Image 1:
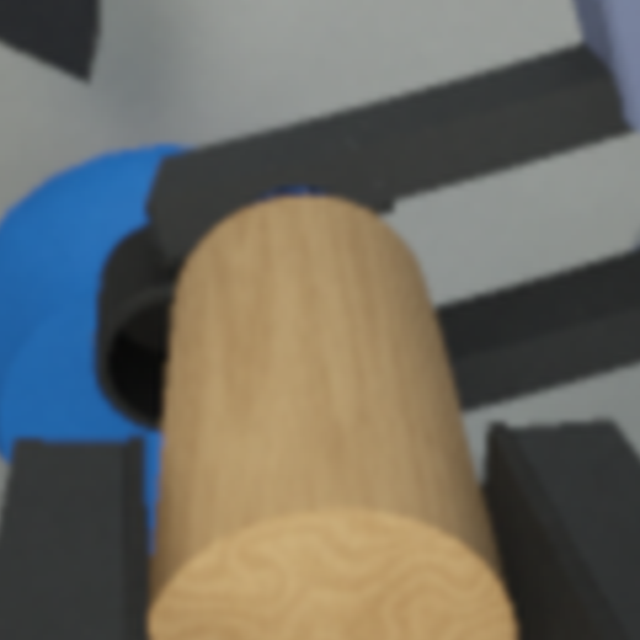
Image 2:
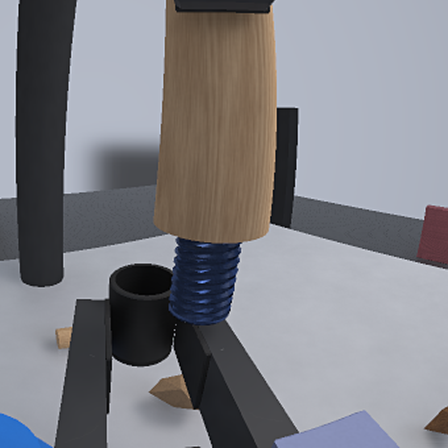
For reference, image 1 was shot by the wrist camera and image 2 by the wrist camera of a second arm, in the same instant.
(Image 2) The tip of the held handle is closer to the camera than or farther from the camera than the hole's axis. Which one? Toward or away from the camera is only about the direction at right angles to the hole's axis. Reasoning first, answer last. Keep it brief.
Image 2: tip at [198, 310], hole at [145, 279]
Image 1: tip at [295, 244], hole at [177, 363]
Let g be the gap along the axis, d the offset away from image 2's camera, and s the offset to the right in image 2
s ≈ 15.3 mm
In image 2 it looks -7.5 mm out along the axis: 0.86 g + 0.51 d - 0.04 s = -7.5
In image 1 it looks 15.3 mm across the axis (right is positive): -1.0 d + 0.04 s = 15.3
Solving: g = 0.7 mm, d = -14.7 mm
=> closer
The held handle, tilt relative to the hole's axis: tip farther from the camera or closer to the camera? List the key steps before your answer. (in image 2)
If it were straight, the held handle would be seen about 55° from end-on
It's seen about 60° from end-on
Its tail end leans 60 - 55 = 5° farther from the camera, so its tip points closer to the camera
=> closer
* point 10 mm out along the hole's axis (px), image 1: [179, 397]
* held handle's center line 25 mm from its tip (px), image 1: [302, 322]
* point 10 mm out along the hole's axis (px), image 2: [147, 248]
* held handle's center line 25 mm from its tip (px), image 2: [212, 215]
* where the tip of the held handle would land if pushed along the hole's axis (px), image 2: [198, 312]
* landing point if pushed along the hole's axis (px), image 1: [295, 242]
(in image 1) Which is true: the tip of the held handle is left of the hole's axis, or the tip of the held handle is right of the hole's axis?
right
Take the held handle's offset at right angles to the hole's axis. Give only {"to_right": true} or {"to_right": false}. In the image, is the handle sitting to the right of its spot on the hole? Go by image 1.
{"to_right": true}
